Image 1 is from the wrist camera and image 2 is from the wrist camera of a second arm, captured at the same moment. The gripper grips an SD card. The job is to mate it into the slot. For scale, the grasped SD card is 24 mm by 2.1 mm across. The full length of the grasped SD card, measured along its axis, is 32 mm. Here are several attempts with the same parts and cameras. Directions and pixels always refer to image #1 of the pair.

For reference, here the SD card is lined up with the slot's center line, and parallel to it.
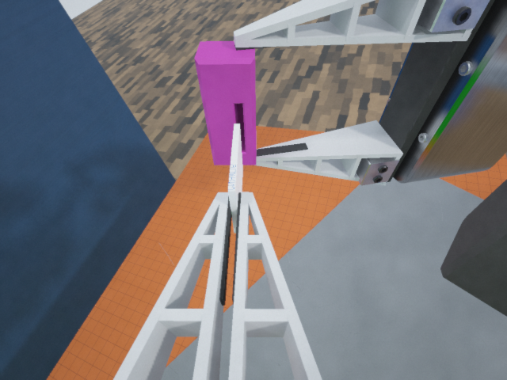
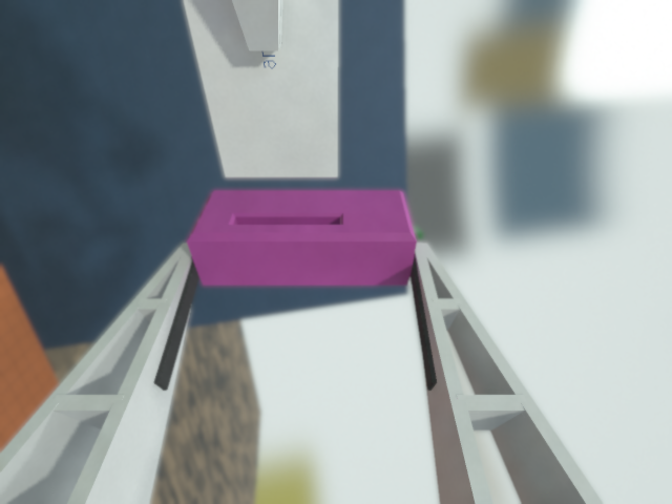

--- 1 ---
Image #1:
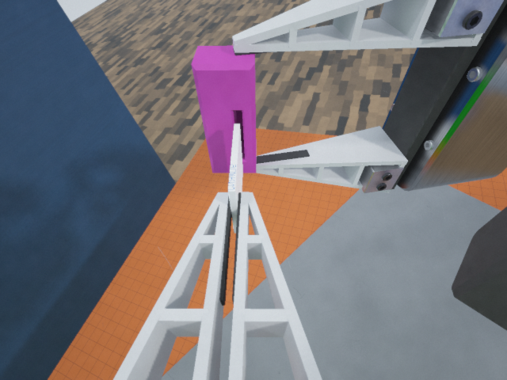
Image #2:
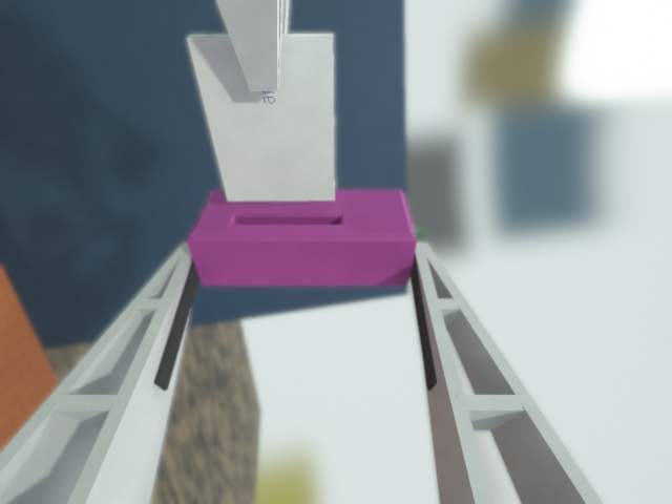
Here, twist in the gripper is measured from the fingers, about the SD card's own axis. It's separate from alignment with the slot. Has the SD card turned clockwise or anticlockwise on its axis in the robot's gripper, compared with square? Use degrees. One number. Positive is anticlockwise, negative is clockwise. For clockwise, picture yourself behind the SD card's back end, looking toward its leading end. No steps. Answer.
0.0
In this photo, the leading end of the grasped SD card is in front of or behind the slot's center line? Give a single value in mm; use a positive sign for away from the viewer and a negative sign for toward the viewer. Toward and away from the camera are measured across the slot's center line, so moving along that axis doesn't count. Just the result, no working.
0.7
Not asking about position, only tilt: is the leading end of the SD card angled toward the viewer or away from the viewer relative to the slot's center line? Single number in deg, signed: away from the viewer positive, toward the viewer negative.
-0.3
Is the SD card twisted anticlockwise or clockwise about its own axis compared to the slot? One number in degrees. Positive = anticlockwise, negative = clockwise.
0.0
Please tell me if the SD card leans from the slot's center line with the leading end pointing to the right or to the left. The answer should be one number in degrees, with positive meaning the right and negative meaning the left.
-0.1
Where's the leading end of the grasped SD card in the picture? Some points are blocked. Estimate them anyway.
x=238, y=148
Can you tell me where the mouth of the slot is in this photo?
x=239, y=138
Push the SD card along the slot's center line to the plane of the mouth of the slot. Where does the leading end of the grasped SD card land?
x=239, y=139

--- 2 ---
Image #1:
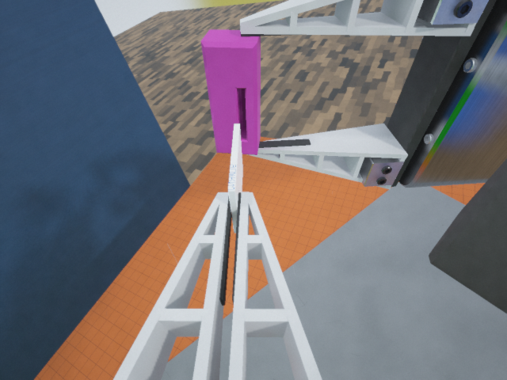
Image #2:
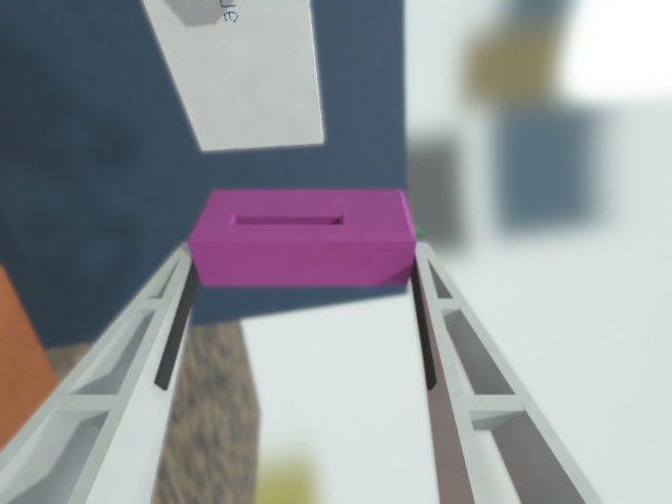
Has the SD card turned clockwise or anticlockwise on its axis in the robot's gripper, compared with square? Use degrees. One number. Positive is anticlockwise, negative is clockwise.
0.0
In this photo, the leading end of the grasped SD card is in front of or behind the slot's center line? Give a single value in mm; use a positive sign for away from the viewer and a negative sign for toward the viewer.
2.4
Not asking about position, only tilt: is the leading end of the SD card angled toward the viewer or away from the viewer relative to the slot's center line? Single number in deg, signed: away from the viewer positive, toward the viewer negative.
-2.3
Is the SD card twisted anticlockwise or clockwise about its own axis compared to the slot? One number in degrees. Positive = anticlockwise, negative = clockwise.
0.0
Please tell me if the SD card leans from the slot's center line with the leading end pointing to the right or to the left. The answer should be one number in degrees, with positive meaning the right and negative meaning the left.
-6.6
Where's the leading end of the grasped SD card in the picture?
x=238, y=148
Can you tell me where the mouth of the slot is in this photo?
x=241, y=117
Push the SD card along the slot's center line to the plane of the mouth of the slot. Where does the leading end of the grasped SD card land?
x=245, y=122

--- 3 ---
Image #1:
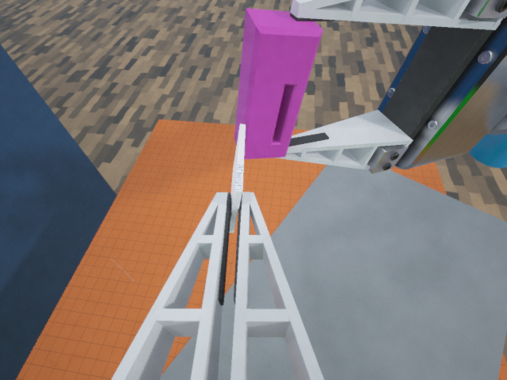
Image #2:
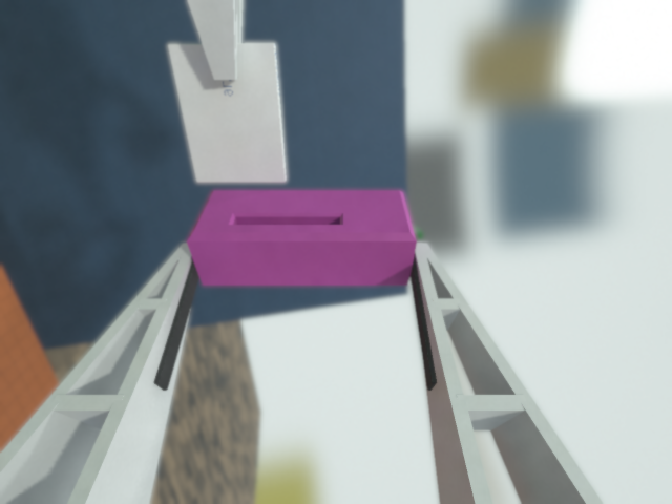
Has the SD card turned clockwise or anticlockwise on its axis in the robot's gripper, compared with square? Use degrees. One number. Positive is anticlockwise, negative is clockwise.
-10.5
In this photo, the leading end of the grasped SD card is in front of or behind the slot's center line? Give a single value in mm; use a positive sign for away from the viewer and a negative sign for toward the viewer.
6.3
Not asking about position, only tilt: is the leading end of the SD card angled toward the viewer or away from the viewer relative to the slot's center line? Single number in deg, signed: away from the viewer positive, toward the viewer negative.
4.5
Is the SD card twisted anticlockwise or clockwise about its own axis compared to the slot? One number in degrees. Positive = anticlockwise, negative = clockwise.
-2.2
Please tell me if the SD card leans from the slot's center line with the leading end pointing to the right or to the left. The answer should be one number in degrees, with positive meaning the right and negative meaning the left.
11.6
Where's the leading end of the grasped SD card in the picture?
x=238, y=148
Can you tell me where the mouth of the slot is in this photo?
x=282, y=117
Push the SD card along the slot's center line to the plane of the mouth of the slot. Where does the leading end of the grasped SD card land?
x=238, y=147

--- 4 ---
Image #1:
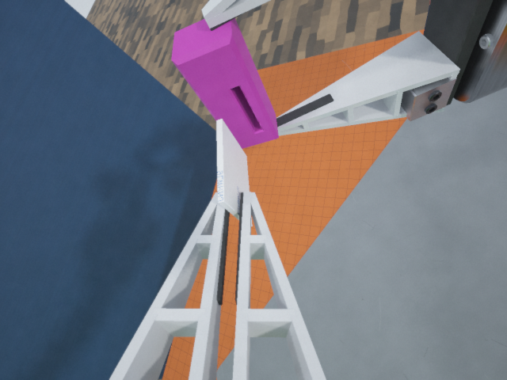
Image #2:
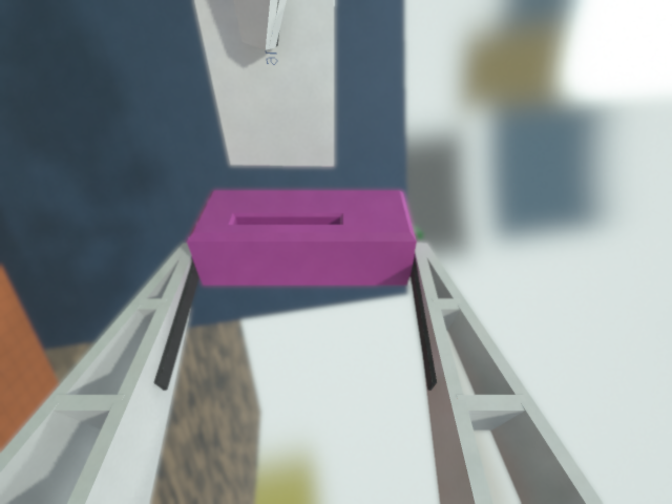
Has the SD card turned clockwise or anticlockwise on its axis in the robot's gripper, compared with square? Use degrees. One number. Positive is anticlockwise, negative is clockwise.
18.4
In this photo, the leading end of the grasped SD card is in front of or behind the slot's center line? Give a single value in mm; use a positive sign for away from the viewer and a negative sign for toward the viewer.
3.3
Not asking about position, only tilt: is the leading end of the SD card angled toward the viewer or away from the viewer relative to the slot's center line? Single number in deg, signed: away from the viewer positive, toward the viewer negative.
0.5
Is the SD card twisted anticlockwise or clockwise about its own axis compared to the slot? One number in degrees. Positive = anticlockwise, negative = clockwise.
-1.1
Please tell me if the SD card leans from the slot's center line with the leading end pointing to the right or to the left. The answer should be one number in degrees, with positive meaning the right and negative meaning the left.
-0.5
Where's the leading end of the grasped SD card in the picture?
x=232, y=139
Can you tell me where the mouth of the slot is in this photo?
x=248, y=112
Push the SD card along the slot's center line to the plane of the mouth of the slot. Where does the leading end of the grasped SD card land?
x=232, y=119

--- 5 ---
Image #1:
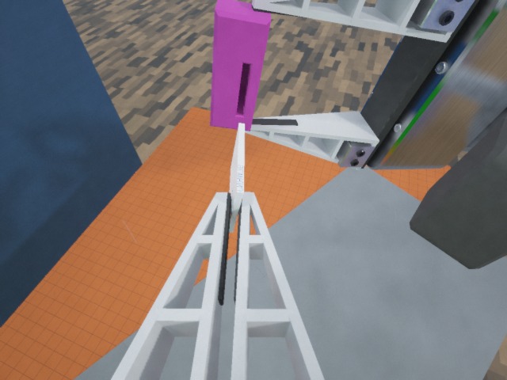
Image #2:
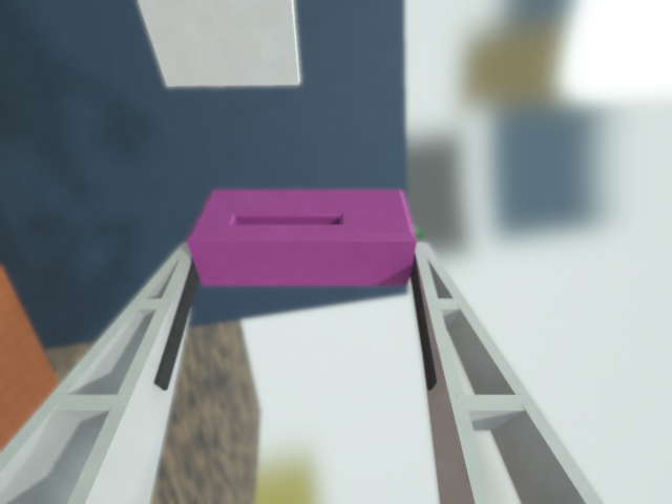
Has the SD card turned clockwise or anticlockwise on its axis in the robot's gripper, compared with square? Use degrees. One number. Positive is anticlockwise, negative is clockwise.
-12.0
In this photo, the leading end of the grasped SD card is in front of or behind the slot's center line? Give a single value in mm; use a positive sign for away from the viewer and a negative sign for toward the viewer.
6.9
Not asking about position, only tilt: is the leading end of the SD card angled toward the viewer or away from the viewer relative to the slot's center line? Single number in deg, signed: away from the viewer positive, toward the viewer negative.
-1.2
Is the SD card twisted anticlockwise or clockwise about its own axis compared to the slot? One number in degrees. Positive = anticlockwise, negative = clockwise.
-1.9
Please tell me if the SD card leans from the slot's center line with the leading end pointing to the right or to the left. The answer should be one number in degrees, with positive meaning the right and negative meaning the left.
-1.4
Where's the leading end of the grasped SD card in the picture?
x=237, y=147
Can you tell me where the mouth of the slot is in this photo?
x=242, y=92
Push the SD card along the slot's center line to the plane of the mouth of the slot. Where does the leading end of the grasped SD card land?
x=240, y=105
